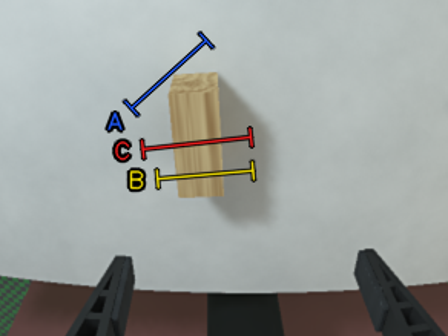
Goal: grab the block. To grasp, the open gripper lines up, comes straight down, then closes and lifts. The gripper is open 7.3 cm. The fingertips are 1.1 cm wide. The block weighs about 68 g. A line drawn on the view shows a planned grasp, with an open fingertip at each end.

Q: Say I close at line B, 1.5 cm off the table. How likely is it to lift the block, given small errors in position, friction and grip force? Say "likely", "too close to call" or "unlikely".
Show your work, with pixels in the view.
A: Open fingertips: (157, 178) and (253, 170)
Way in: clear.
The fingers overlap it by 3.2 cm from their tips.
Width at the pads: 3.1 cm
Once gripped, the pads press on it head-on.
Weight: about 68 g
Center of mass: (198, 134), 3.7 cm horizontally from the middle of where it's gripped
The pads can hold that.
Answer: likely
